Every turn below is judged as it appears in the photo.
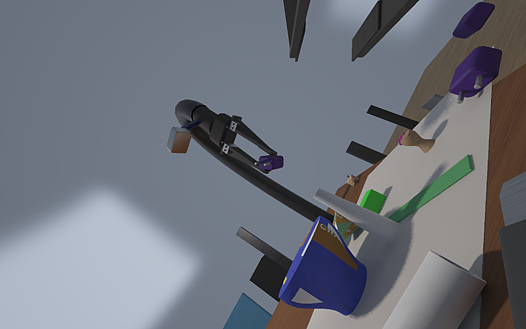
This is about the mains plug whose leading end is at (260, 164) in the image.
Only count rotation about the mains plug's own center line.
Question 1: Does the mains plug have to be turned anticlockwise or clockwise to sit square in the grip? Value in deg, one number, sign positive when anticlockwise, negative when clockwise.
-23
